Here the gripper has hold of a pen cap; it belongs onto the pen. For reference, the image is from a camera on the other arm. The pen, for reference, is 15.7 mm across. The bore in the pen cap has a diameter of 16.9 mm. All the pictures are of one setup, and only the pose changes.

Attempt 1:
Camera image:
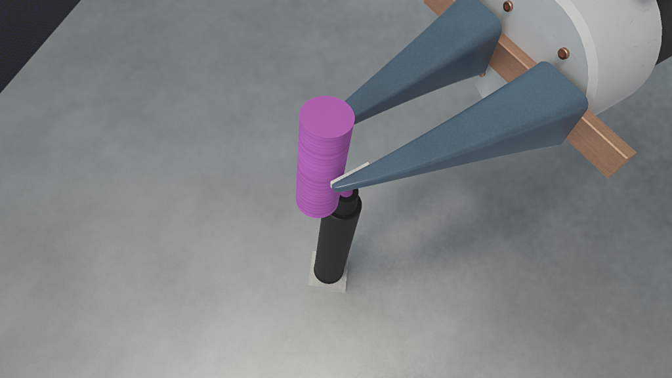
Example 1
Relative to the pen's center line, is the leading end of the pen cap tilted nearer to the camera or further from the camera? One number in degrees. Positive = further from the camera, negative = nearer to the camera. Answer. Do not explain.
0
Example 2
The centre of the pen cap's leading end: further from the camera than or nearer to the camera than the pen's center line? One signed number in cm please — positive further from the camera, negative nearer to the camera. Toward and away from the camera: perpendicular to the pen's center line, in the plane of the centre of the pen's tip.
-2.3
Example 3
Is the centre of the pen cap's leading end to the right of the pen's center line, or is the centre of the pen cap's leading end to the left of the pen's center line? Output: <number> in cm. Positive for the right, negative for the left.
-1.3
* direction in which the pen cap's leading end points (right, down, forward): [-0.10, 0.53, 0.84]

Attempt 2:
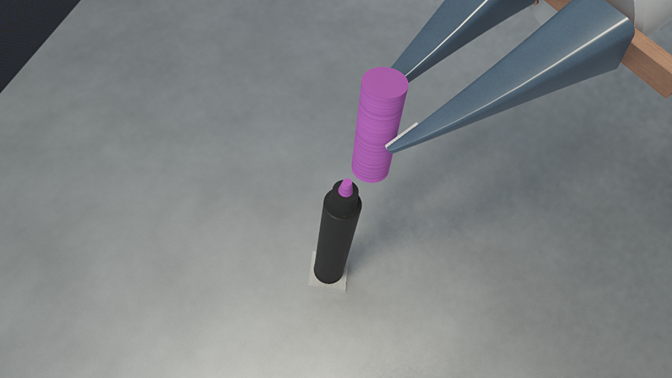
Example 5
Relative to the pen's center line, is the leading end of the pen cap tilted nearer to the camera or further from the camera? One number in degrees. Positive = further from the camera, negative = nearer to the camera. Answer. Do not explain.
-3
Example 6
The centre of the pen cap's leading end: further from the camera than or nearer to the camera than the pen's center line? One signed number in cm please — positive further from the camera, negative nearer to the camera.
1.0
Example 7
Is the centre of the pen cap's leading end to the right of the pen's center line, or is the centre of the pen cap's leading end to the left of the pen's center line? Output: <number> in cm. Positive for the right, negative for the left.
1.0
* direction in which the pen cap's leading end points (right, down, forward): [-0.05, 0.59, 0.81]

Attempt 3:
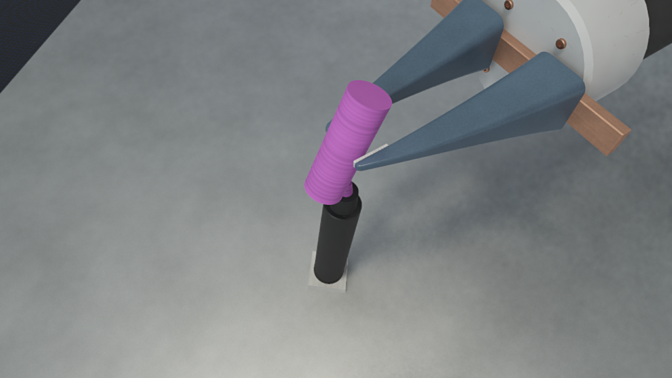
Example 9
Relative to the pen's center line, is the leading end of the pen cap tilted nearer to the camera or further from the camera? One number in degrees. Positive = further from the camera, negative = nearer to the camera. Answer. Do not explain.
-15
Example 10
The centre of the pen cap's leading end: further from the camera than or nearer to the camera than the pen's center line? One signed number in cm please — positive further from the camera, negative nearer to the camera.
-1.2
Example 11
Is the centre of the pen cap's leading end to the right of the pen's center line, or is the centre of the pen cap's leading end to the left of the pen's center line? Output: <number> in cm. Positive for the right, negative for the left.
-1.1
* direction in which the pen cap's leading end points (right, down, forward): [-0.35, 0.67, 0.65]

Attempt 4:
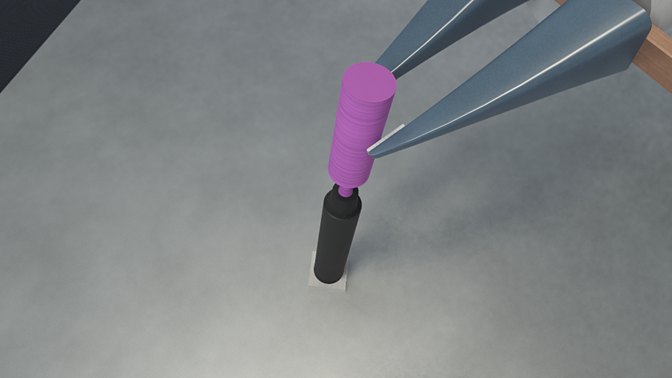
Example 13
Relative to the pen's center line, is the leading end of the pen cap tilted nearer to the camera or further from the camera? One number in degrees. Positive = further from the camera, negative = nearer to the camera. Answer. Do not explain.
1
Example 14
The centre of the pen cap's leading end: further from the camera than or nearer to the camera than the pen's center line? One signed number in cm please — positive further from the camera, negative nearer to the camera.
-0.8
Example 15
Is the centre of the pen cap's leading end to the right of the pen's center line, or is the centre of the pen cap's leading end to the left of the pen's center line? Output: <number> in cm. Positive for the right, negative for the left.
-0.1
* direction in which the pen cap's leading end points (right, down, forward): [-0.11, 0.52, 0.85]

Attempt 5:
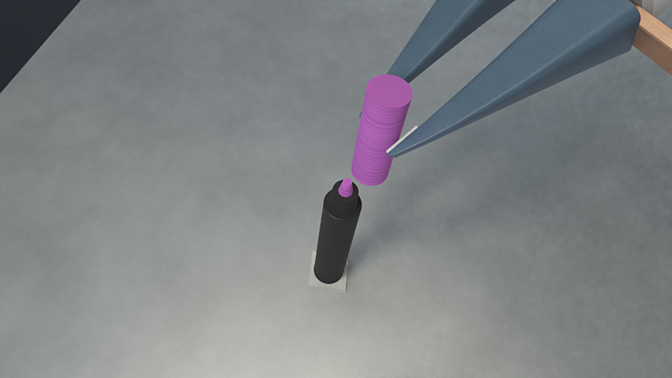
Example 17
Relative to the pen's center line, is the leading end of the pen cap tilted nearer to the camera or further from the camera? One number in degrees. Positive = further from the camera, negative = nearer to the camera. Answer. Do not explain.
-1
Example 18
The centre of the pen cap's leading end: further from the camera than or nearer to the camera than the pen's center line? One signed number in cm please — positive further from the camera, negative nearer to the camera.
1.0
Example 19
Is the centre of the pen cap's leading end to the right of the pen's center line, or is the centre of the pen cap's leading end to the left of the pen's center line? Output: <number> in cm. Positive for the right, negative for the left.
1.0
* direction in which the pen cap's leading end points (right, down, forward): [-0.08, 0.55, 0.83]

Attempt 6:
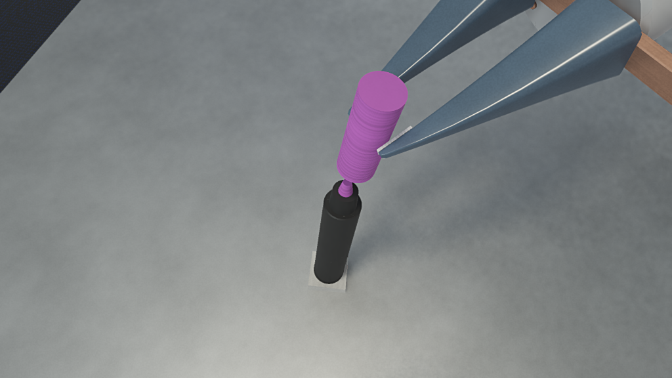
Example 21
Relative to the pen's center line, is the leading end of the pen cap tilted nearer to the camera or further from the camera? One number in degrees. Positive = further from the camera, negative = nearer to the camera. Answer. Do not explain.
4
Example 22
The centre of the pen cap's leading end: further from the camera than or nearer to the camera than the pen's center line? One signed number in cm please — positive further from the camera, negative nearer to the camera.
0.2
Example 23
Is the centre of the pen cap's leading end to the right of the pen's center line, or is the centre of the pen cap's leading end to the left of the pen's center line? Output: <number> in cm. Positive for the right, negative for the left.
0.3
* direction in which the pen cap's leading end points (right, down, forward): [-0.14, 0.46, 0.88]

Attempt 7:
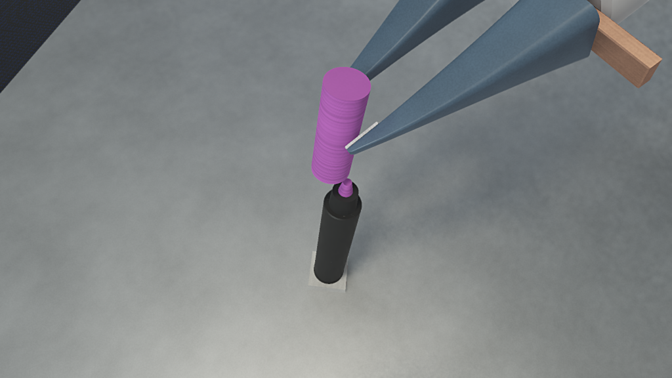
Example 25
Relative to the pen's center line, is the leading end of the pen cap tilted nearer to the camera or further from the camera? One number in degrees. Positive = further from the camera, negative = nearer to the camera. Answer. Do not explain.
-2
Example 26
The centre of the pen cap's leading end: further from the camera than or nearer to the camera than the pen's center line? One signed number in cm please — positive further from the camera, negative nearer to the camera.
0.2
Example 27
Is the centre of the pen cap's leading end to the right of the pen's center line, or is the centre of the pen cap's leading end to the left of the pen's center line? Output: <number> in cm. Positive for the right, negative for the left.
-1.0
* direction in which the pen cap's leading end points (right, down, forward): [-0.13, 0.56, 0.82]

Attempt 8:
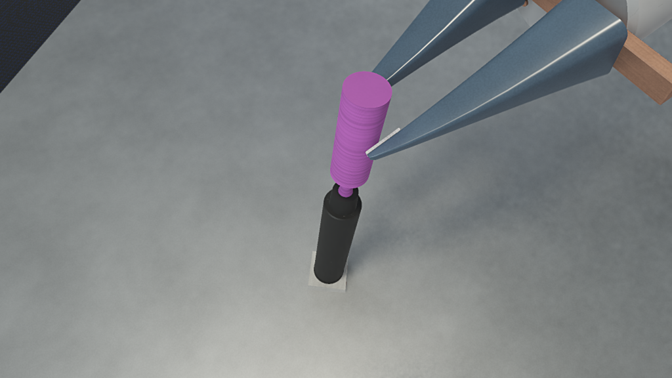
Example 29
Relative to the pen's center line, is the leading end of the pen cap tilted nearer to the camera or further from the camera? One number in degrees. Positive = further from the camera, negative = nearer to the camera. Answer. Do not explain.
0
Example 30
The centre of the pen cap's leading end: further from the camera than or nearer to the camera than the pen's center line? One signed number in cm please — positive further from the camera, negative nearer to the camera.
0.0
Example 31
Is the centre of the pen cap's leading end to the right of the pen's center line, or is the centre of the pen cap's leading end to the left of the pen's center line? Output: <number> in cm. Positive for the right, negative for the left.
0.0
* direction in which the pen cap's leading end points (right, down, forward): [-0.10, 0.53, 0.84]
